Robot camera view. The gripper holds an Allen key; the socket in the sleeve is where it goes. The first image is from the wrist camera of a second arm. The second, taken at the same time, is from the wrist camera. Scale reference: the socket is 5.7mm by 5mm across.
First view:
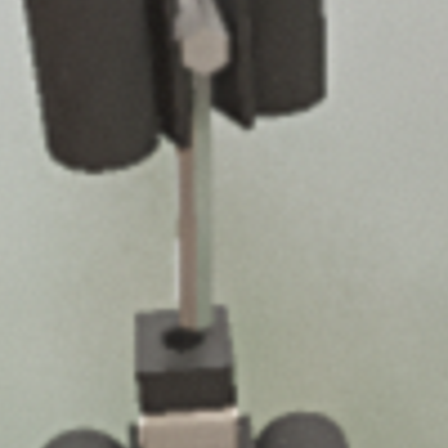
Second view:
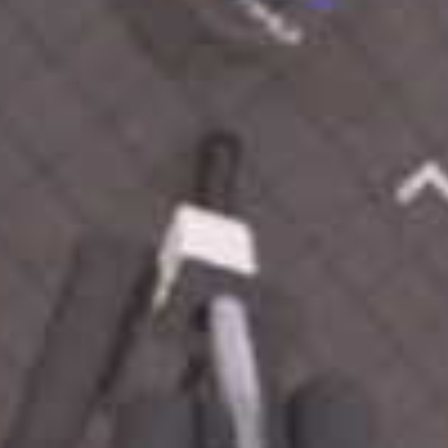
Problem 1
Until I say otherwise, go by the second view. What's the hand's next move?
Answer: Swing the Allen key's tail end 2° to the left, pivoting on its tip. Twist it 3° clockwise, as seen from its tail end. Move the Allen key 3 mm to the left and 2 mm away from the viewer. Then slide it straight in.
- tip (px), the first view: (195, 321)
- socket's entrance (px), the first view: (182, 337)
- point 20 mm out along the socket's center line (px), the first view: (171, 201)
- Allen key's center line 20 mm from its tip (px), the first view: (193, 186)
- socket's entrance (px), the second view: (206, 319)
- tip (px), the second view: (224, 308)
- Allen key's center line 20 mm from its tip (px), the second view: (238, 384)
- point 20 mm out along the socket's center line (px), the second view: (211, 395)
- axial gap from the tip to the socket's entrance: 0 mm
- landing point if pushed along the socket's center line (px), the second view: (224, 307)
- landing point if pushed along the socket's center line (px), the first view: (196, 322)
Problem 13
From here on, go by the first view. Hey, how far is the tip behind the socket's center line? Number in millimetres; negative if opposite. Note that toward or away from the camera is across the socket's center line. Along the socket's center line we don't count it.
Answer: 3
